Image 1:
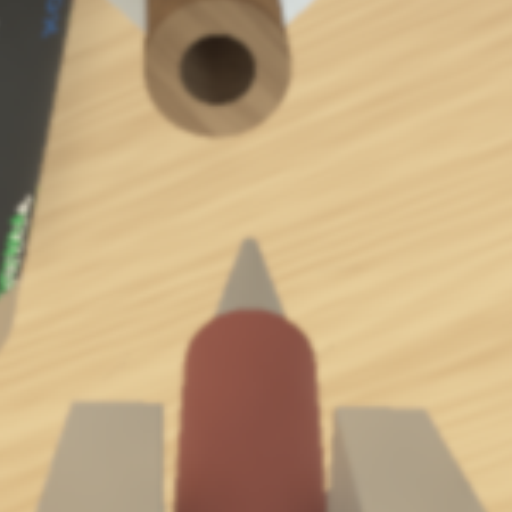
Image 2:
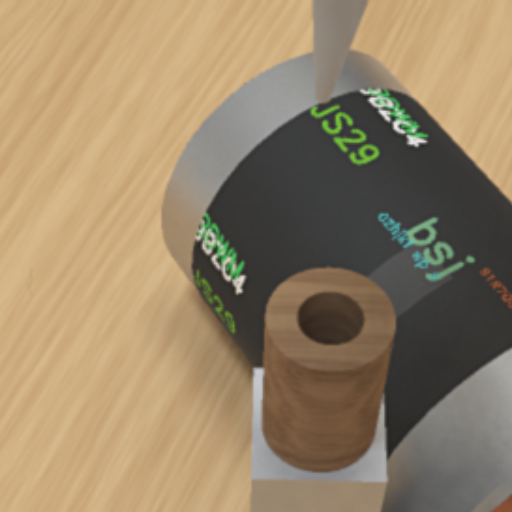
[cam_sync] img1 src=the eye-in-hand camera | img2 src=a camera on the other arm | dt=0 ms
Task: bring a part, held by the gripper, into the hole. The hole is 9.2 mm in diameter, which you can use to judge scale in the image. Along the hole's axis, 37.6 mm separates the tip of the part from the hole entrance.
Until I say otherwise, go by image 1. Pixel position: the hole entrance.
x=217, y=70
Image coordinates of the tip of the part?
x=249, y=245
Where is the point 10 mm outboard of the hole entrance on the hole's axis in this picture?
x=220, y=104
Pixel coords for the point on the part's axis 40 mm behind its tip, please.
x=250, y=471
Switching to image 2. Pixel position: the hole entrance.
x=330, y=318
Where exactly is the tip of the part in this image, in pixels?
x=322, y=97
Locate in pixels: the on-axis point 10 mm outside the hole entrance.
x=336, y=269
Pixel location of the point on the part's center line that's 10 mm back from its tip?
x=335, y=21
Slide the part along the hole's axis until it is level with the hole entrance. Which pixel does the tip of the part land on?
x=304, y=314
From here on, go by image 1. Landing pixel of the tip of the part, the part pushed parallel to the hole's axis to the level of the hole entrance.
x=235, y=92
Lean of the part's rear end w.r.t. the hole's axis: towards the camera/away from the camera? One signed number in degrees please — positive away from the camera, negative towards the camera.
-4
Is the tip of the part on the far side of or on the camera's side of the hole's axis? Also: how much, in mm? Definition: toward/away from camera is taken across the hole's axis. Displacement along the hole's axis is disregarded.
far side, 3.1 mm
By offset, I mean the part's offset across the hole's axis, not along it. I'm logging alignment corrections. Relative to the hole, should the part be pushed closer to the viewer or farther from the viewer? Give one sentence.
It should be pushed closer to the viewer.
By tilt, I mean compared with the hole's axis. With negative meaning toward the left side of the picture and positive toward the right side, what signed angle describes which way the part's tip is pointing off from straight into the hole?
+2°
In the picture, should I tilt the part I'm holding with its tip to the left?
Yes
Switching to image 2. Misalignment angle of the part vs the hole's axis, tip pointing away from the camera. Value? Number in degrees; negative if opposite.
0
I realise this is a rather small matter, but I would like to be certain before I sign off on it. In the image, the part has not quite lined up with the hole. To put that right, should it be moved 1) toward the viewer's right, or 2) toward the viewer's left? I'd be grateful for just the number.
1
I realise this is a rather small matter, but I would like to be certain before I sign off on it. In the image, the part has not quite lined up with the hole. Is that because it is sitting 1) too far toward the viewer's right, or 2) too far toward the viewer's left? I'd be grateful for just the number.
2
